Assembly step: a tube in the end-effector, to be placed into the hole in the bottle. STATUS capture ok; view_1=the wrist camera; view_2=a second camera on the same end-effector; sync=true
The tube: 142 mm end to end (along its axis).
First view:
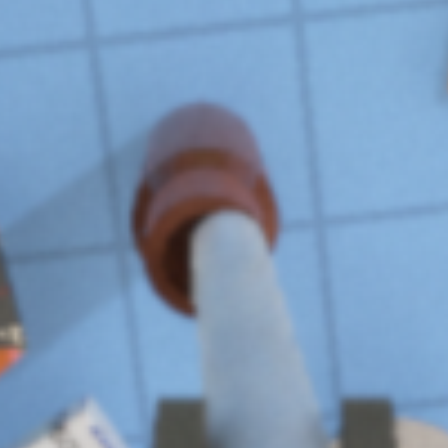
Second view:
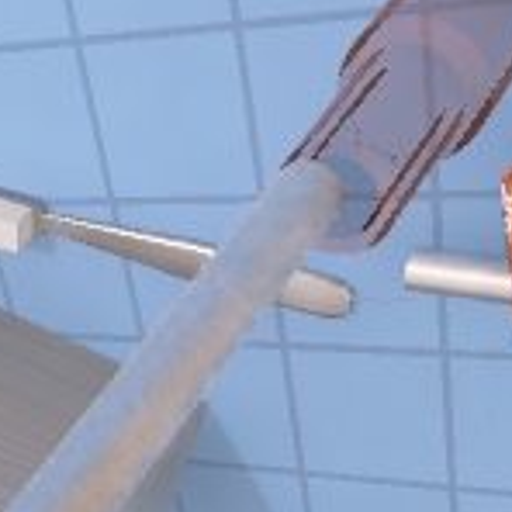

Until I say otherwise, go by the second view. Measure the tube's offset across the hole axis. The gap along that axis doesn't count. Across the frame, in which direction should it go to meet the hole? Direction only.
right
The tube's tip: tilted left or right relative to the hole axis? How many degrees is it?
right, 0.5 deg
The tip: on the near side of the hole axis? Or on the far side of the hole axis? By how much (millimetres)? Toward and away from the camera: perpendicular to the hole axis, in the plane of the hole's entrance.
near side, 1.4 mm
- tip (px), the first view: [229, 248]
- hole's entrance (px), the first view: [206, 258]
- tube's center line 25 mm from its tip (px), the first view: [235, 280]
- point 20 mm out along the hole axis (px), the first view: [208, 284]
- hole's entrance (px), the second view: [335, 198]
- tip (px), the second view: [308, 193]
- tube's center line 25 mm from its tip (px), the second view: [239, 282]
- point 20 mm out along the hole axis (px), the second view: [284, 268]
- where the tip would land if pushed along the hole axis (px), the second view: [320, 177]
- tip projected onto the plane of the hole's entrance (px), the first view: [228, 243]
